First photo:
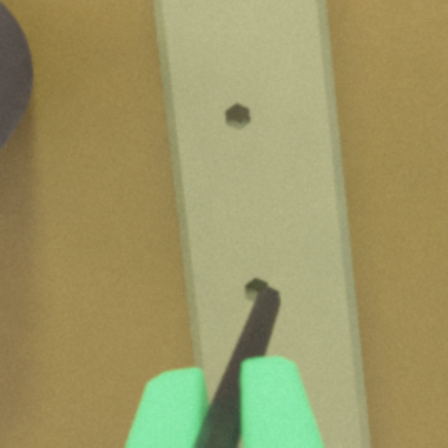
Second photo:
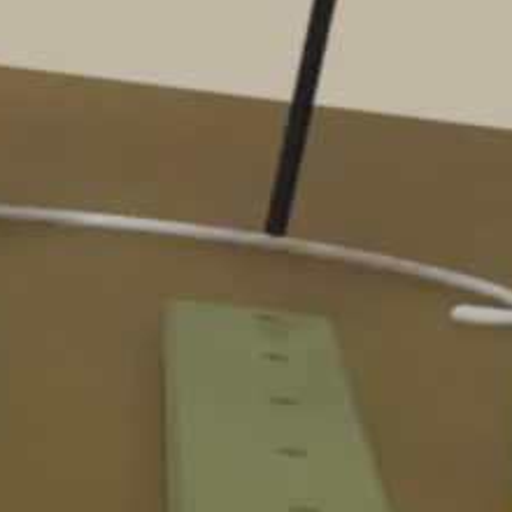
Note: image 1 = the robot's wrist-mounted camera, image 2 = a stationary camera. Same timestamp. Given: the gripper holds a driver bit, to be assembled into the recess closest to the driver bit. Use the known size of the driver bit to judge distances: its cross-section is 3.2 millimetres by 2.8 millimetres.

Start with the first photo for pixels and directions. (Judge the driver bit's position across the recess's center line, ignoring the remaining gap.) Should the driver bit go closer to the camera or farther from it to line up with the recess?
Farther
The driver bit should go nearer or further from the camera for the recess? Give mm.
Further, 7.0 mm.
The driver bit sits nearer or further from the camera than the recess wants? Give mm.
Nearer, 7.0 mm.
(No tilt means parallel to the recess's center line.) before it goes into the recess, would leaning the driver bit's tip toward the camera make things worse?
no
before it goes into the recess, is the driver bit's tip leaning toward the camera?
no
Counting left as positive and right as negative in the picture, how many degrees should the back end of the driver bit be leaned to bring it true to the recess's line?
-4.9°
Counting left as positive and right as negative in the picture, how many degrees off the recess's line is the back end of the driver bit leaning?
4.9°
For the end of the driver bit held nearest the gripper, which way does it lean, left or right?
left
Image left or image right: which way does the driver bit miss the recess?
Image right
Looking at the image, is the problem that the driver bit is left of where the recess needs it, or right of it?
It's right of it.
